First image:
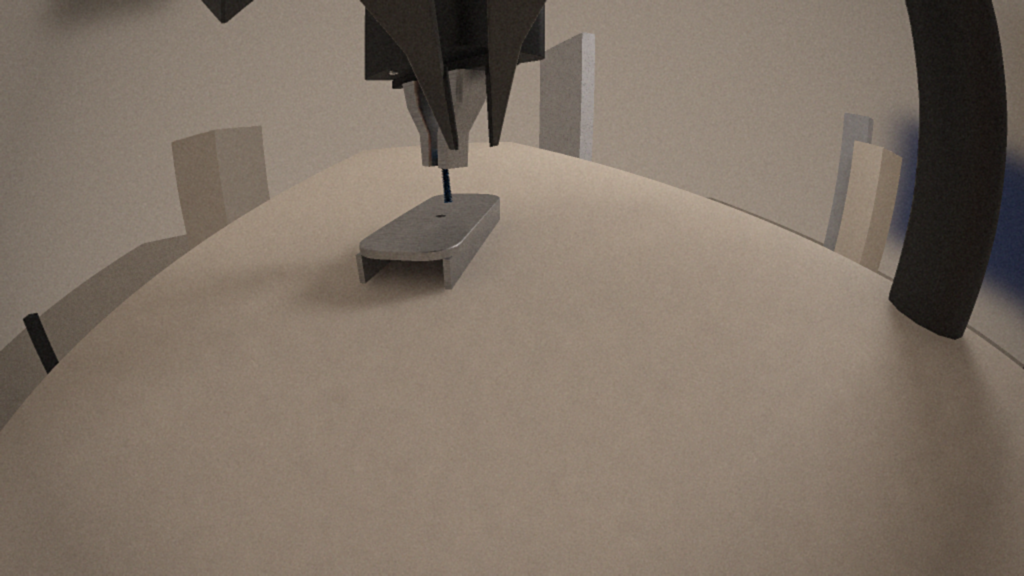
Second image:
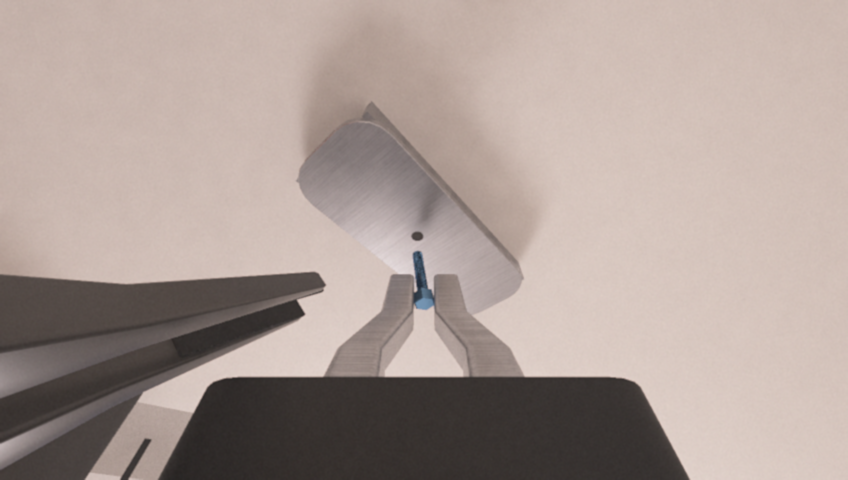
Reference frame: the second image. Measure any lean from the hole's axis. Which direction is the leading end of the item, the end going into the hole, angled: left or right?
left
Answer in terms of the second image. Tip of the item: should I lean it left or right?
Right.
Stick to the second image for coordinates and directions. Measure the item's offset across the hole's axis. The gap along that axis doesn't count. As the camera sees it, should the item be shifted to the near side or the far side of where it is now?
the near side
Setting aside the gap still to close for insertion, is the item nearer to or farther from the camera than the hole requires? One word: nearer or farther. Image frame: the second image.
farther
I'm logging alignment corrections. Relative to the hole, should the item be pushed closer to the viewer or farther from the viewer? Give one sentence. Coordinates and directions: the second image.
It should be pushed closer to the viewer.
